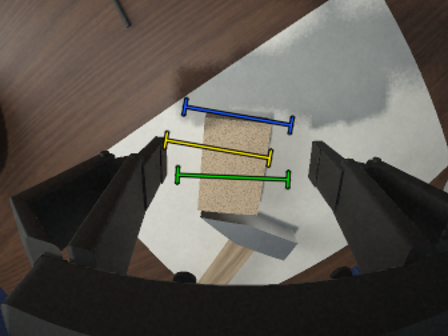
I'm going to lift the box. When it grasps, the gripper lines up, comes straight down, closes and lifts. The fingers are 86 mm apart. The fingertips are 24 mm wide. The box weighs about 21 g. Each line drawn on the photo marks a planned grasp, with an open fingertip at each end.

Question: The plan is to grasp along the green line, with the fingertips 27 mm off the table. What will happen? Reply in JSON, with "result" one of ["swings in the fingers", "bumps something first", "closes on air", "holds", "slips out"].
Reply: {"result": "closes on air"}
